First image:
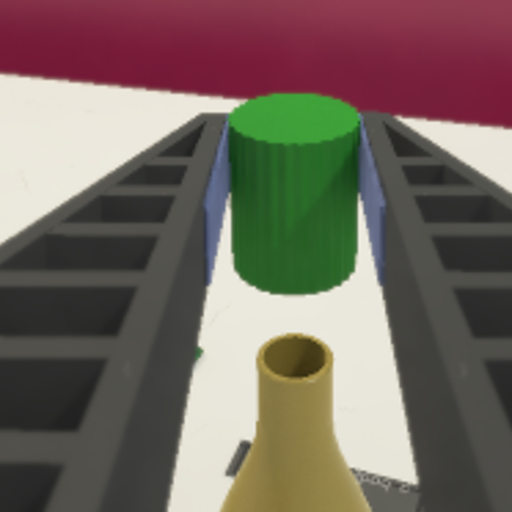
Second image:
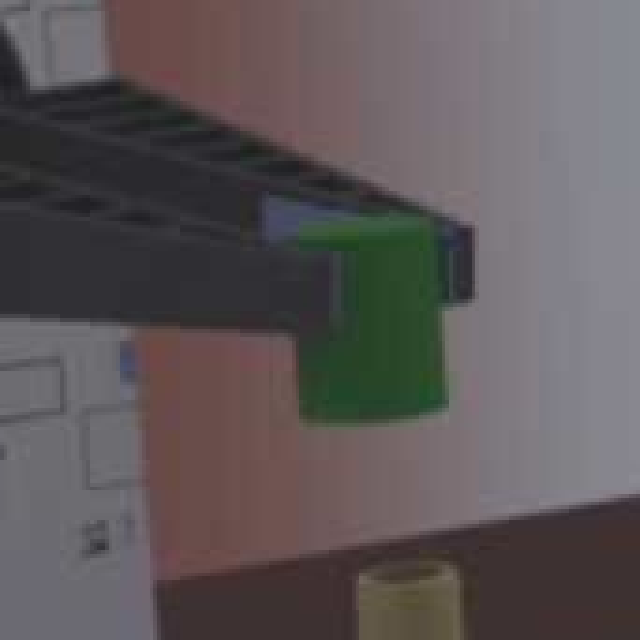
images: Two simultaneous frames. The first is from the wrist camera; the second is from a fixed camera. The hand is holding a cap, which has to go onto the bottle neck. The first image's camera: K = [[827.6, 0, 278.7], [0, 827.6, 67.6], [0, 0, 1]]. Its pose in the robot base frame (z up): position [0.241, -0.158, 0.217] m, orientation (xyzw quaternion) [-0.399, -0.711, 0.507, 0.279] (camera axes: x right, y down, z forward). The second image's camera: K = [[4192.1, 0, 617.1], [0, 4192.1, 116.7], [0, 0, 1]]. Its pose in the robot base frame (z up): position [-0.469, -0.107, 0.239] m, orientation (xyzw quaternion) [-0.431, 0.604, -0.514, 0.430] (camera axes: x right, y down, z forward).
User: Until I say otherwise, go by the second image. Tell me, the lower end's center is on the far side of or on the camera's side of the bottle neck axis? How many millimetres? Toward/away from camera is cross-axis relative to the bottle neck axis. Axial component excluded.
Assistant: 3.2 mm to the far side
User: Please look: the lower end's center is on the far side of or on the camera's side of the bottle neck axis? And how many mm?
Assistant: 3.2 mm to the far side
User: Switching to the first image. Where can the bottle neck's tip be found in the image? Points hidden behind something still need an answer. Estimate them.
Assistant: (295, 356)
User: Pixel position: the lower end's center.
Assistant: (294, 259)
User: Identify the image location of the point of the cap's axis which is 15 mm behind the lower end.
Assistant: (294, 184)
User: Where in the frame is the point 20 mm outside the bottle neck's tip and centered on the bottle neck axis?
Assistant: (294, 266)
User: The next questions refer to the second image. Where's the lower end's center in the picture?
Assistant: (374, 411)
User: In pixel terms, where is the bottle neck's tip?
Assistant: (406, 574)
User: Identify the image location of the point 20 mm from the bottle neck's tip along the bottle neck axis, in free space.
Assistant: (395, 440)
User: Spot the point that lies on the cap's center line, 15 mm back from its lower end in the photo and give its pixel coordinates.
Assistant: (365, 310)
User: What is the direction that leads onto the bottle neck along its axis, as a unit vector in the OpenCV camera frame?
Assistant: [0.08, 0.99, 0.10]
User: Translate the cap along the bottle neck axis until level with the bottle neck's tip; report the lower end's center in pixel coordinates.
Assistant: (387, 571)
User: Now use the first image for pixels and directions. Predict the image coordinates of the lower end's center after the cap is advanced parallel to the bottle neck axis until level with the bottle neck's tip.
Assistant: (294, 371)
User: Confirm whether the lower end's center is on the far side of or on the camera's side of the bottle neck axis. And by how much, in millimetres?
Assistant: 4.2 mm to the camera's side
